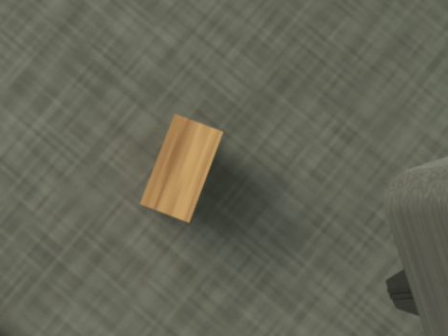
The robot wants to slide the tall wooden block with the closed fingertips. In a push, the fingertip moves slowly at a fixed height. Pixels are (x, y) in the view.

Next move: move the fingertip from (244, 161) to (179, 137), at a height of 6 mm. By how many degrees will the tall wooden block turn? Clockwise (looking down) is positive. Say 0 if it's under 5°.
-43
